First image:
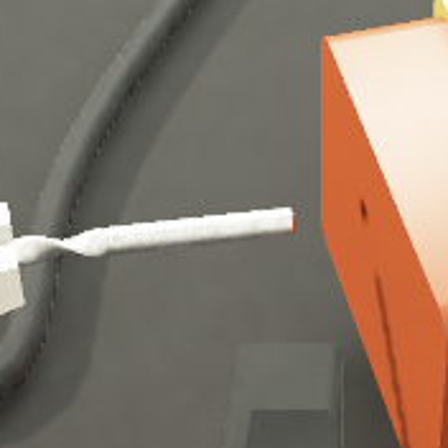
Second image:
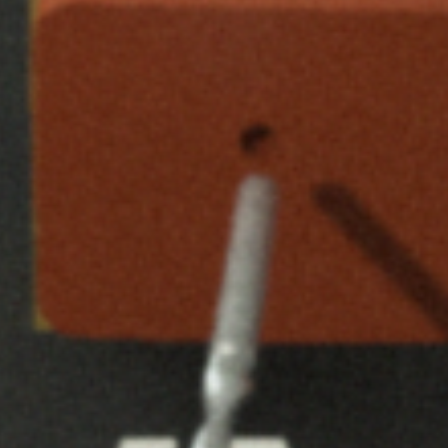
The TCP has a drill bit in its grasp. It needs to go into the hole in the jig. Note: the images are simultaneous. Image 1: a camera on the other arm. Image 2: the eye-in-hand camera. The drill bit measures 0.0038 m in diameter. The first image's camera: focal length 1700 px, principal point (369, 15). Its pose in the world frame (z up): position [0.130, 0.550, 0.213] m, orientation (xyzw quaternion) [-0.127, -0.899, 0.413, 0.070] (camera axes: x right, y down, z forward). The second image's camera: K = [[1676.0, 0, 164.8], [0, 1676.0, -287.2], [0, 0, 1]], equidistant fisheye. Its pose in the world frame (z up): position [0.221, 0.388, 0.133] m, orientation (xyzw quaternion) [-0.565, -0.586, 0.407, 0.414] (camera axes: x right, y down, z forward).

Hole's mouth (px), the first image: (364, 213)
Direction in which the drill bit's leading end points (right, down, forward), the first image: [0.99, -0.09, 0.15]

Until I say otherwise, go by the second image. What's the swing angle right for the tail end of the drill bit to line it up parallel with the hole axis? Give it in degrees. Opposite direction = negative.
7

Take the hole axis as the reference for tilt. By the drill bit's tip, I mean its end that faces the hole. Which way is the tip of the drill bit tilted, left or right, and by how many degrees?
Right, 7 degrees
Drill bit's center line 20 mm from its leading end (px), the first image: (146, 237)
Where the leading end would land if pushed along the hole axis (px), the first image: (363, 206)
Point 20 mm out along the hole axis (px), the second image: (265, 263)

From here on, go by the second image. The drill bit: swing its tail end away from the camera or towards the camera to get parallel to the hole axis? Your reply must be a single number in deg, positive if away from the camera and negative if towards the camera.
1

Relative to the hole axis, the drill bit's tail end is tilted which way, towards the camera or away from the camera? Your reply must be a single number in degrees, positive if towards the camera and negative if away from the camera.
1
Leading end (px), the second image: (260, 190)
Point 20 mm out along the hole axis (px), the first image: (222, 242)
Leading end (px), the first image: (293, 221)
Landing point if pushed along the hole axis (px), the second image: (257, 133)
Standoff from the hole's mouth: 10.0 mm

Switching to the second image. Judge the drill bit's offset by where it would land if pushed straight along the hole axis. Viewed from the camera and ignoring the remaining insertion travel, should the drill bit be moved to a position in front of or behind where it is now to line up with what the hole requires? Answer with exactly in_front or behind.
behind
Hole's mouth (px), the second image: (259, 141)

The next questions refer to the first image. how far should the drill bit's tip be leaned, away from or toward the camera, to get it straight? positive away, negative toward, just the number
+4°
